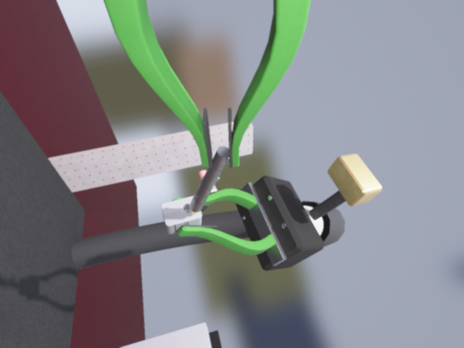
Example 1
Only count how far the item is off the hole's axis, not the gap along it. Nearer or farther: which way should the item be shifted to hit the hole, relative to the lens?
Farther

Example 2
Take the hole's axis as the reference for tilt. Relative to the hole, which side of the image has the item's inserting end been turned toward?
Left

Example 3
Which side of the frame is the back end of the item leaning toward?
Right

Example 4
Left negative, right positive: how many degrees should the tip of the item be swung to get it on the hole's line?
11.8°

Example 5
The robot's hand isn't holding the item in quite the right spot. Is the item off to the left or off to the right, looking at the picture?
It's off to the right.

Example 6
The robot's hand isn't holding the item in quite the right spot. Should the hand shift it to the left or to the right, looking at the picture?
It should shift it to the left.

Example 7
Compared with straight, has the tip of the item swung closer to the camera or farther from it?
farther
